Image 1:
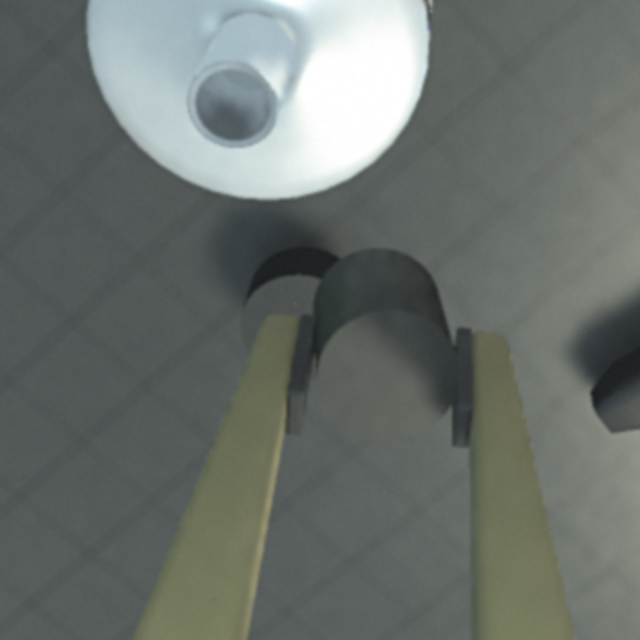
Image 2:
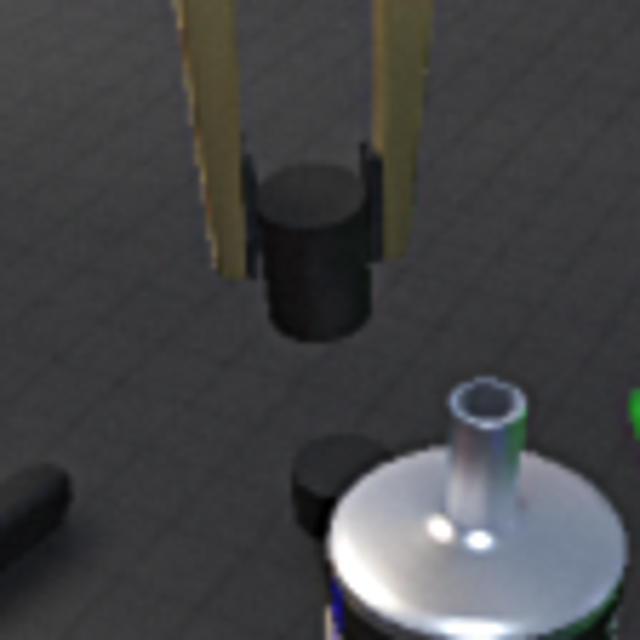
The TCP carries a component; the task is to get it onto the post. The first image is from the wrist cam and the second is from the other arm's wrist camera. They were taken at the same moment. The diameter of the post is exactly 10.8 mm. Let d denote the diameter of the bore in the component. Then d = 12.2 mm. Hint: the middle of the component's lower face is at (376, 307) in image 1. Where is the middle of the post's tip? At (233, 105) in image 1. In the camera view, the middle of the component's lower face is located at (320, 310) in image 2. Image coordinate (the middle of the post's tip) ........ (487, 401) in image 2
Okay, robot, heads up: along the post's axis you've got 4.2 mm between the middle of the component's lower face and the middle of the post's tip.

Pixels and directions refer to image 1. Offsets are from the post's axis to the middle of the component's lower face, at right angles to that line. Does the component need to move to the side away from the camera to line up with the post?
No
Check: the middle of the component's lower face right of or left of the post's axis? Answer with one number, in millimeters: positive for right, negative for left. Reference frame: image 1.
22
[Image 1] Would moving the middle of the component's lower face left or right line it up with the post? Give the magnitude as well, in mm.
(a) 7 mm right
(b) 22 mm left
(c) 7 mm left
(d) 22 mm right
b
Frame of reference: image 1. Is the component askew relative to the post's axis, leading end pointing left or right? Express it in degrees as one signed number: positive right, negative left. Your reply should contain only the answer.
-4.4
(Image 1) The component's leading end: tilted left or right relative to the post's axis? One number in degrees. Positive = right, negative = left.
-4.4
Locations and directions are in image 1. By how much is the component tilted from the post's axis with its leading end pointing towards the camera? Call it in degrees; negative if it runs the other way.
-7.3
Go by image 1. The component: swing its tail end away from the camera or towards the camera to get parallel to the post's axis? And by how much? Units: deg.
Away, 7.3 degrees
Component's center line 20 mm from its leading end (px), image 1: (387, 371)
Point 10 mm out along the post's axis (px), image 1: (221, 135)
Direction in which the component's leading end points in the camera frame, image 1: [-0.11, -0.35, 0.93]
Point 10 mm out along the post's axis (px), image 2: (491, 343)
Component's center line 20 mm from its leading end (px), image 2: (310, 202)
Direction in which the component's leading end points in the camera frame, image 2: [0.05, 0.79, 0.61]
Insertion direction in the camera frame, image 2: [-0.01, 0.86, 0.50]
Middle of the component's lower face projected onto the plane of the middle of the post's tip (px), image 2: (320, 333)
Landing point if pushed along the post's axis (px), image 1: (378, 292)
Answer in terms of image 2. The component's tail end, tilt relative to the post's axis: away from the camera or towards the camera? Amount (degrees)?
Towards, 7.9 degrees
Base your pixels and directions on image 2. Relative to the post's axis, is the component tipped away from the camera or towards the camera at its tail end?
Towards
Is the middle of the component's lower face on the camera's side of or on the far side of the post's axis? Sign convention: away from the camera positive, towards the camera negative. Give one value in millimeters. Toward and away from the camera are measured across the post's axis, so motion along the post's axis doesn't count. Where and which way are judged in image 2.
16
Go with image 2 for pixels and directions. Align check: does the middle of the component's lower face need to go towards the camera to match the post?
Yes
